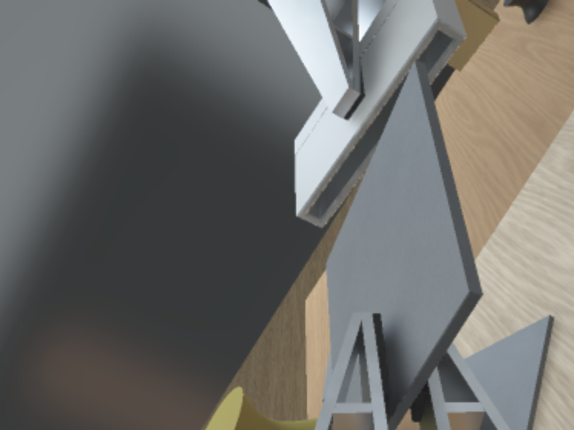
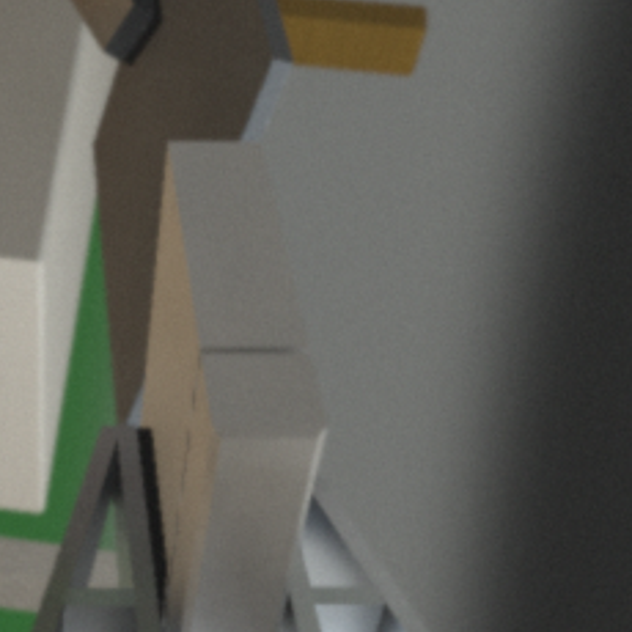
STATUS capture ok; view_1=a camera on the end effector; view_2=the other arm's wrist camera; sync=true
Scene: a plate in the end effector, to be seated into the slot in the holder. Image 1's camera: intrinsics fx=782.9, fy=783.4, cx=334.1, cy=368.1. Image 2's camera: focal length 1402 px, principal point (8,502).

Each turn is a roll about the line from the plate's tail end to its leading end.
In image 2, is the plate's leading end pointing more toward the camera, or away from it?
Toward
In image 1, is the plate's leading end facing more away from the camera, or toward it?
Away
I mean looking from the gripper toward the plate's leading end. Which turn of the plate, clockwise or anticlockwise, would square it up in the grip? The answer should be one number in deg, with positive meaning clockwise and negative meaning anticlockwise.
-17
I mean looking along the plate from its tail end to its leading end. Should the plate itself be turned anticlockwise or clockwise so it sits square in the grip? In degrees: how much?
Anticlockwise, 17 degrees
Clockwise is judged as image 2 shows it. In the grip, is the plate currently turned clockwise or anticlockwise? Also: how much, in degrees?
Anticlockwise, 17 degrees
